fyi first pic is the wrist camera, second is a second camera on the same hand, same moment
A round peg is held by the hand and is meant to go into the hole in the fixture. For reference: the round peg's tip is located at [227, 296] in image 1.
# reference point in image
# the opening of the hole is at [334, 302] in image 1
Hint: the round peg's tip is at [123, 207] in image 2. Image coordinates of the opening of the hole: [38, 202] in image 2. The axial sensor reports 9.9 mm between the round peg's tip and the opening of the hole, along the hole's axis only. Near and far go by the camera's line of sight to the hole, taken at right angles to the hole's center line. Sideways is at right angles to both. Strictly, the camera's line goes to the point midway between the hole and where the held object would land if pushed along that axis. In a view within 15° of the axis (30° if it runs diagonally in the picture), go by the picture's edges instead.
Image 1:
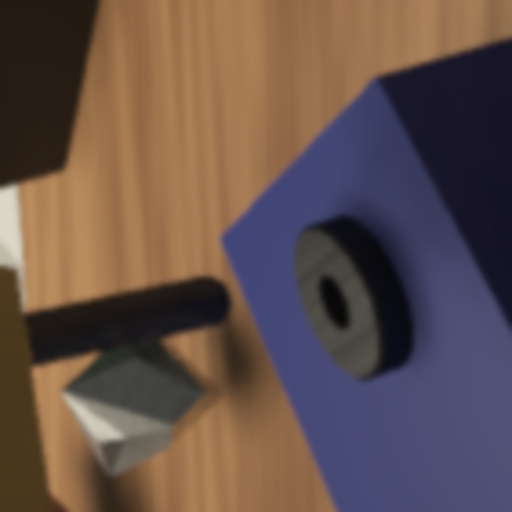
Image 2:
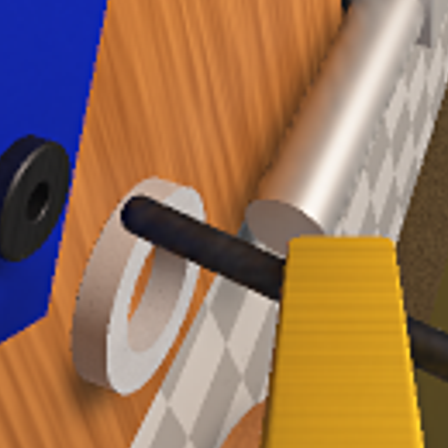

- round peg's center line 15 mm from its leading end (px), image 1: [93, 325]
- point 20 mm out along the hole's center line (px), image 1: [155, 365]
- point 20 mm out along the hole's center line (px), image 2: [179, 248]
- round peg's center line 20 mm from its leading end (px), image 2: [266, 273]
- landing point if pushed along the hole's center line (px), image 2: [57, 186]
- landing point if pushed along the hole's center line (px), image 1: [312, 267]
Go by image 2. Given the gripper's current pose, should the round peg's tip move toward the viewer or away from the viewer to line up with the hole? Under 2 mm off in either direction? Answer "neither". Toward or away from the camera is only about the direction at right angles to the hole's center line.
toward
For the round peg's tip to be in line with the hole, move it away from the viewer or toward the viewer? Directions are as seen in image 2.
toward
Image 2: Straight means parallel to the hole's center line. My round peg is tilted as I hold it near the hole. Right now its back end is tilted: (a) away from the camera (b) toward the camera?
a
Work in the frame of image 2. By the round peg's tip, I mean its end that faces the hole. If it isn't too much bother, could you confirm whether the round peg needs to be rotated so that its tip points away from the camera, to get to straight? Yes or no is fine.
Yes
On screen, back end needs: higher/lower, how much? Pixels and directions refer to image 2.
Higher, 6°
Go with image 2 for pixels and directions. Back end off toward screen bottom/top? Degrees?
Toward screen bottom, 6°
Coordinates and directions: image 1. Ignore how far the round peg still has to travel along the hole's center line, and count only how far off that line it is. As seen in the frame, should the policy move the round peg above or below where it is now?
Below
